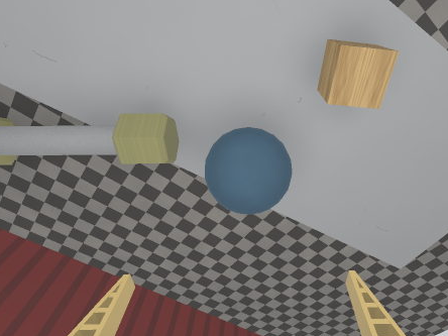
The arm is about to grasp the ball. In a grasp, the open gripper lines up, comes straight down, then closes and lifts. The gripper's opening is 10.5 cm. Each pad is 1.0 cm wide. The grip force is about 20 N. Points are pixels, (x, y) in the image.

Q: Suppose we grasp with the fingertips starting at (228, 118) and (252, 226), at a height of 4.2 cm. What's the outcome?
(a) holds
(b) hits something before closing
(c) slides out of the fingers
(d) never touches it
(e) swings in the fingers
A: a
